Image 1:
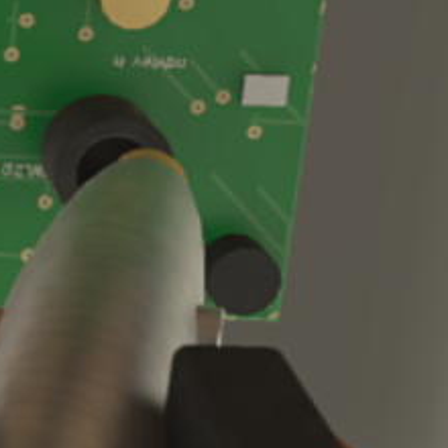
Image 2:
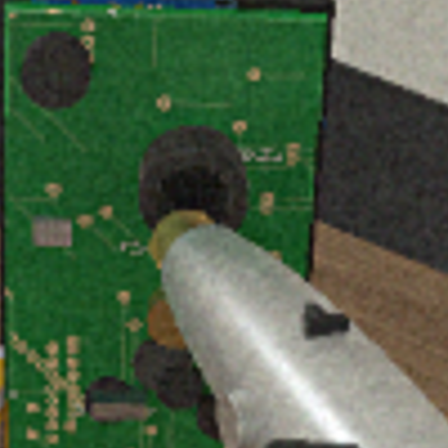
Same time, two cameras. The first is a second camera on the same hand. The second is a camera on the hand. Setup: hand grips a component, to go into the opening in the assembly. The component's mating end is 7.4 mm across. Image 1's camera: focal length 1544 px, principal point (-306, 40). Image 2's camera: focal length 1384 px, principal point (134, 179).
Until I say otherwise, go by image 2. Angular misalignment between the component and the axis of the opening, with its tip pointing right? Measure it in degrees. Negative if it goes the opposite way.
-20.4
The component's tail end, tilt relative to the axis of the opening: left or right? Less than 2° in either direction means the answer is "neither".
right
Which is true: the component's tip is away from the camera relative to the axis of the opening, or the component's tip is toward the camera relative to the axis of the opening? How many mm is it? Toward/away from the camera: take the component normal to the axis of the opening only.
away, 1.5 mm
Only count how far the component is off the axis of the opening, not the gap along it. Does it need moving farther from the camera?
No.
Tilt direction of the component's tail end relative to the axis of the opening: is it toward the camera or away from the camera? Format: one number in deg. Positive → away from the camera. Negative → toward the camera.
1.8
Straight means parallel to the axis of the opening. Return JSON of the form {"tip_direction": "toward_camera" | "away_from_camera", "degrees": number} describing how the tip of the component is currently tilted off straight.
{"tip_direction": "toward_camera", "degrees": 1.8}
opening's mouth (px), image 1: (115, 174)
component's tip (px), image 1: (148, 184)
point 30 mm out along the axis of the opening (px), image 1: (202, 298)
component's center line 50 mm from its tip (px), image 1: (72, 411)
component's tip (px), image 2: (181, 239)
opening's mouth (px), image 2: (193, 200)
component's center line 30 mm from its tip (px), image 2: (300, 382)
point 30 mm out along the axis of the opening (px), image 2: (198, 333)
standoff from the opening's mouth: 7.0 mm
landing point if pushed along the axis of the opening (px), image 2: (181, 213)
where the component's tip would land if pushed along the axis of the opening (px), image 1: (130, 160)
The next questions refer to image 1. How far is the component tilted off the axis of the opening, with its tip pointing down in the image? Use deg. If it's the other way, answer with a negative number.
1.0
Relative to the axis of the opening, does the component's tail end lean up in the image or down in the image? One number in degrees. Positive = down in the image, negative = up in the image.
-1.0
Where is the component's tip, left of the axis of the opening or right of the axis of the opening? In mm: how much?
right, 1.4 mm
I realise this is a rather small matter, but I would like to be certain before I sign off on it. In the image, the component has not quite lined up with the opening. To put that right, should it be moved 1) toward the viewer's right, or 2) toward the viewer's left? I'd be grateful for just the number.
2
